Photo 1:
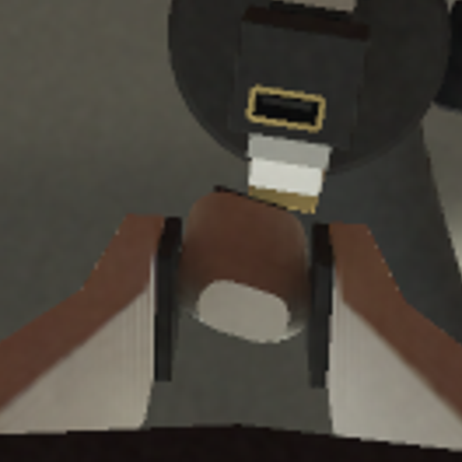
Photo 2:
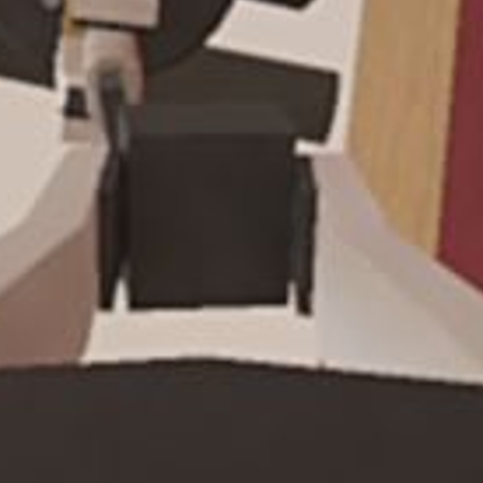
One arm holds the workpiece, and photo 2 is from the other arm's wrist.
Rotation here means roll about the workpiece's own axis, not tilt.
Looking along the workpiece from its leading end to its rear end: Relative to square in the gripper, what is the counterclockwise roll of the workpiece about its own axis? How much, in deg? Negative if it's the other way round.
16
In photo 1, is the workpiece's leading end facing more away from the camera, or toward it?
Away
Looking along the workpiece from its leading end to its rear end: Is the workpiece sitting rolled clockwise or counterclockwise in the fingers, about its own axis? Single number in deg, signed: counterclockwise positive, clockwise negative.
16
